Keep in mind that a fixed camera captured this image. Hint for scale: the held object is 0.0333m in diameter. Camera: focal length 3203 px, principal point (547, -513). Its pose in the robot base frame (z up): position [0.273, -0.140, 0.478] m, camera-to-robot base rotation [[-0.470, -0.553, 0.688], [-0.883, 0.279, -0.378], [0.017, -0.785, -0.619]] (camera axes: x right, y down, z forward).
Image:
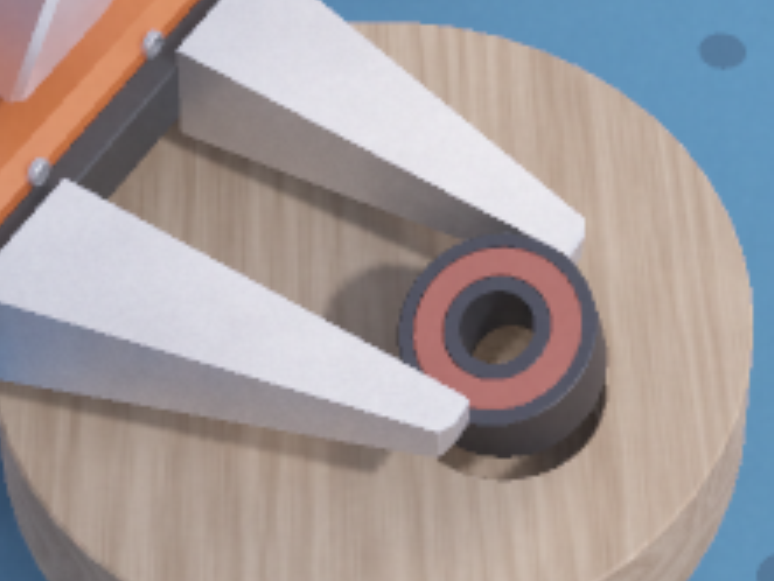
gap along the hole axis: 4.8 mm
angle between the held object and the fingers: 89°
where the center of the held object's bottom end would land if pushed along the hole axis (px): (509, 379)
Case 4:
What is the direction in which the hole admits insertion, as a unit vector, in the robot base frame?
[0.00, 0.00, -1.00]
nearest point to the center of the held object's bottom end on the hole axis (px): (503, 373)
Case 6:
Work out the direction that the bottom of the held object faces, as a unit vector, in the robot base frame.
[0.14, -0.24, -0.96]
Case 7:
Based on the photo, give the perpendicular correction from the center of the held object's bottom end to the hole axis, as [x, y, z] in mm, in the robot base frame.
[-1.7, 2.0, 0.0]
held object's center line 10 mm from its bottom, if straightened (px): (509, 324)
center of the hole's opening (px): (503, 391)
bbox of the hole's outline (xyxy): [402, 308, 604, 477]
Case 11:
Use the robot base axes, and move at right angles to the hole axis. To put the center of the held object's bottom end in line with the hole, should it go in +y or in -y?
+y
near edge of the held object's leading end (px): (511, 457)
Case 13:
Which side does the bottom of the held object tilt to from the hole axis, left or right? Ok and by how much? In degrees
9° right
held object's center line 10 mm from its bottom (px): (500, 337)
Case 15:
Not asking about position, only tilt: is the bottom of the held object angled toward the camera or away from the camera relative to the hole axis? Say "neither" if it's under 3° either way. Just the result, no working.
away
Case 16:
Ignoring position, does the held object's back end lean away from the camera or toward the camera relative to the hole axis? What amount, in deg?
14° toward
